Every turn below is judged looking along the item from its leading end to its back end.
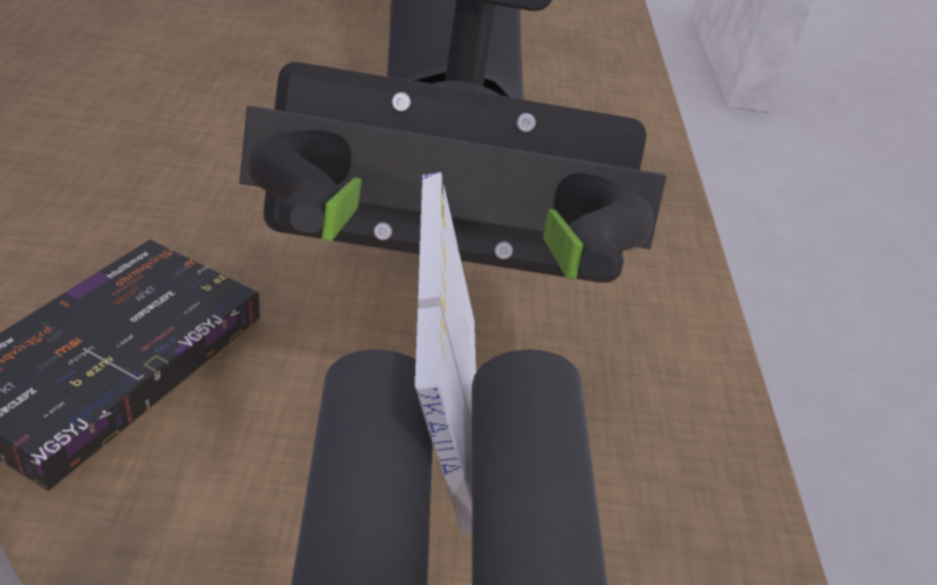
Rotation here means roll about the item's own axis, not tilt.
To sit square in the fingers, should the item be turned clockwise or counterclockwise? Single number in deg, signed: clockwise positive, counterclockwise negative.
-9
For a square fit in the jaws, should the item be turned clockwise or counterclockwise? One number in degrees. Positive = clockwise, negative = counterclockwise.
-9
